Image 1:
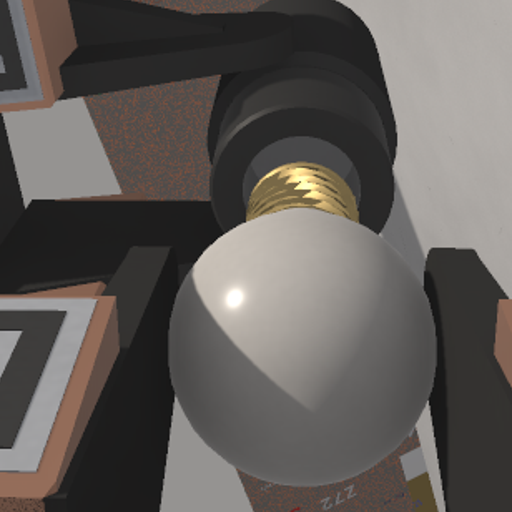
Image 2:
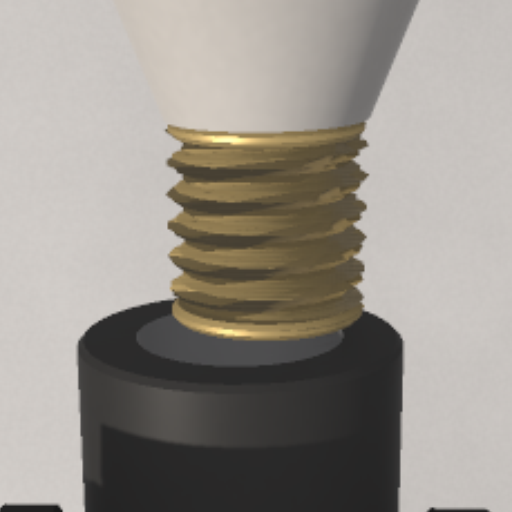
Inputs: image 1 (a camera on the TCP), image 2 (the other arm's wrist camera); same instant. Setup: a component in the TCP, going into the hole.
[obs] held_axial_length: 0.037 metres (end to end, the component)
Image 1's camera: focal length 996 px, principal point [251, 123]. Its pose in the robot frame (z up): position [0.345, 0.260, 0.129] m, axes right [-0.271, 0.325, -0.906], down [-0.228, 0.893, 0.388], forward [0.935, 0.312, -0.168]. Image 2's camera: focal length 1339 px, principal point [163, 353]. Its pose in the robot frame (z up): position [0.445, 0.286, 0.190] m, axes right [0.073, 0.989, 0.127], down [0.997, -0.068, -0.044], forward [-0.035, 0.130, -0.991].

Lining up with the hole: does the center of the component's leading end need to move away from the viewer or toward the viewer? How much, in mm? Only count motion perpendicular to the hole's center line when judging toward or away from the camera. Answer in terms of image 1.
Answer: 1.7 mm toward
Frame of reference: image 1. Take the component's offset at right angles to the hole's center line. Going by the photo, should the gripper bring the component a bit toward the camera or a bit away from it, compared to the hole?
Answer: A bit toward the camera, 1.7 mm.
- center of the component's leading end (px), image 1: [302, 210]
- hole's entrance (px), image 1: [301, 191]
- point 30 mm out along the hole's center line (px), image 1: [300, 347]
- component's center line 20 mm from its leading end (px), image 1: [301, 308]
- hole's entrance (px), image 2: [239, 334]
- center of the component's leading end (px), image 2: [266, 314]
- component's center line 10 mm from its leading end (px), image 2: [266, 151]
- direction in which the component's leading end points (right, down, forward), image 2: [0.03, 0.95, 0.30]
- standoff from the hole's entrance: 1.3 mm
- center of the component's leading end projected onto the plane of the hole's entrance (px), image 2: [266, 334]
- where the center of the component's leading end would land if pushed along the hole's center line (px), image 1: [302, 205]
